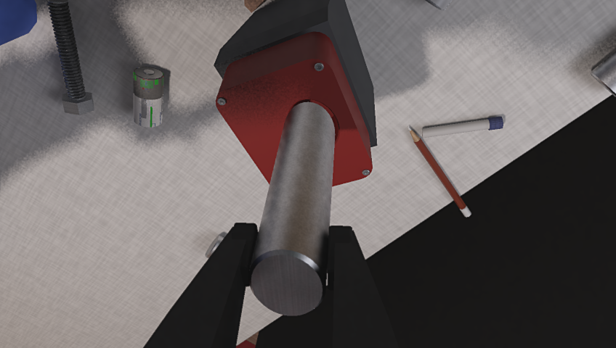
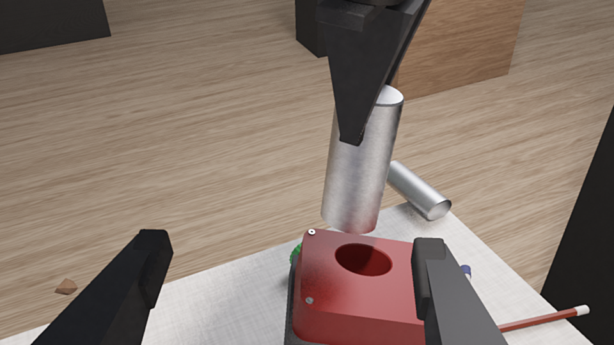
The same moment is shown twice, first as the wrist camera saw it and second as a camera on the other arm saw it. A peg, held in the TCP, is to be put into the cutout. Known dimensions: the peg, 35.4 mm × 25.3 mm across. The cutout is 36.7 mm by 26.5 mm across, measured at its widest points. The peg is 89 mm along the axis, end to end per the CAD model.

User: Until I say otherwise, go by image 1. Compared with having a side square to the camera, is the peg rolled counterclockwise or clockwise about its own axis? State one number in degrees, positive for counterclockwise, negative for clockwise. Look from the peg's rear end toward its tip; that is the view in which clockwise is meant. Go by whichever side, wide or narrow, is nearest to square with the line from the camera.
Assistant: 8
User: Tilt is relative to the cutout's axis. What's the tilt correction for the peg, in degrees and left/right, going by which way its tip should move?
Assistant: 3° left
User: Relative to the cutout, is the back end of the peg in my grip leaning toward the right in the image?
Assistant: No
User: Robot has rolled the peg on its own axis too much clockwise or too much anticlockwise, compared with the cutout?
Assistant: clockwise
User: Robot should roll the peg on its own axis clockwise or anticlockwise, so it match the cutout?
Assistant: anticlockwise
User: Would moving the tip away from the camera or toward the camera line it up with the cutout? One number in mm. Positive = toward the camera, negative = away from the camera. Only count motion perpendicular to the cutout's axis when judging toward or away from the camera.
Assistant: -16.7
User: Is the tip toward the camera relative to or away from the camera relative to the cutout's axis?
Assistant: Toward
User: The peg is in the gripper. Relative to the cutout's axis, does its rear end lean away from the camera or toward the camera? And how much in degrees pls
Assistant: Toward, 5 deg
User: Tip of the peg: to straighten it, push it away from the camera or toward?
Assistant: Toward
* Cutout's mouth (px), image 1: (313, 126)
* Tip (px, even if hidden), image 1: (309, 132)
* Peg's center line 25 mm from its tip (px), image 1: (304, 164)
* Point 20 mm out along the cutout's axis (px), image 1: (312, 149)
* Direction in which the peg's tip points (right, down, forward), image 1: [0.08, -0.64, 0.77]
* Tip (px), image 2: (347, 219)
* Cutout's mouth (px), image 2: (363, 259)
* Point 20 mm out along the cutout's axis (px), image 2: (371, 237)
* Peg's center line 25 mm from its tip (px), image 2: (353, 188)
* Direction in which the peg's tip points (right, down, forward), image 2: [-0.08, 0.79, 0.60]
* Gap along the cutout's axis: 26.7 mm
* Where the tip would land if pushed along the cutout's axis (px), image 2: (338, 250)
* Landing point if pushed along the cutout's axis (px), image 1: (311, 101)
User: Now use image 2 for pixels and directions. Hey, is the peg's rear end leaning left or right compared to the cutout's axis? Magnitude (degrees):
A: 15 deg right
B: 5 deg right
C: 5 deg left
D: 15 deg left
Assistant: C
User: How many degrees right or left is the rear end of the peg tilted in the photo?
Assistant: 5° left.
